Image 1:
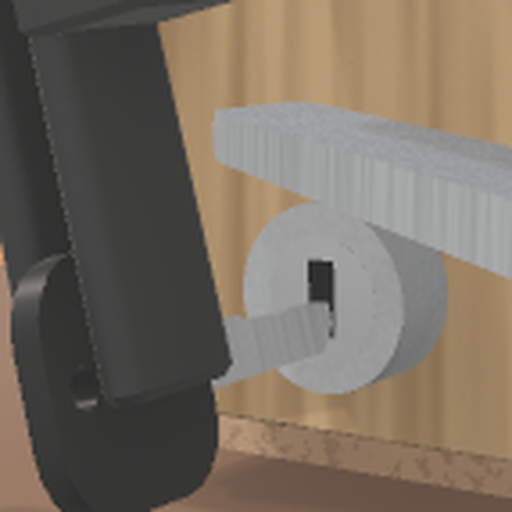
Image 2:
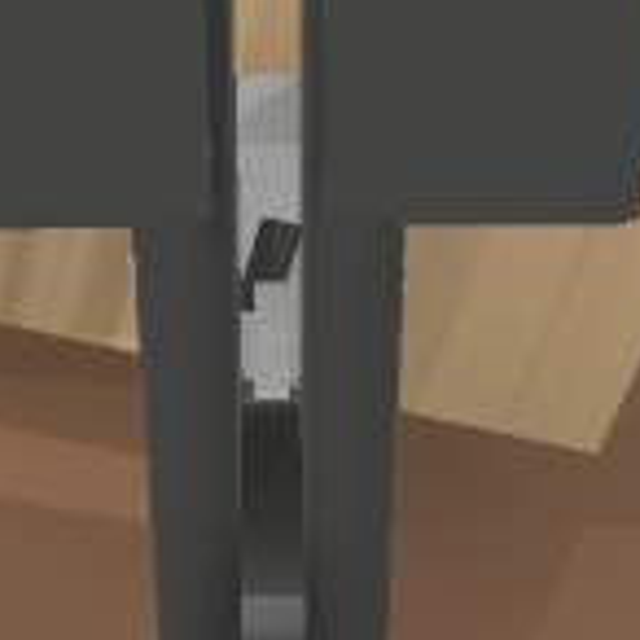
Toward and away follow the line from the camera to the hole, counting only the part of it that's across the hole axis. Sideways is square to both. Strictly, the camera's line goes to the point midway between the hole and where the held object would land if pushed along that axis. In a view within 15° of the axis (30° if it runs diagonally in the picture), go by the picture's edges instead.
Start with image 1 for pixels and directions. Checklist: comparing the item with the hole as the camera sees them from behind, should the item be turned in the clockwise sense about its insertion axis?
Yes

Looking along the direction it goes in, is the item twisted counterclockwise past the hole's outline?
Yes.

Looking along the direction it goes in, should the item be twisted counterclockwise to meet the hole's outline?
No.

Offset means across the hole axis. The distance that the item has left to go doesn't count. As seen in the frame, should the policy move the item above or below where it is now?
Above
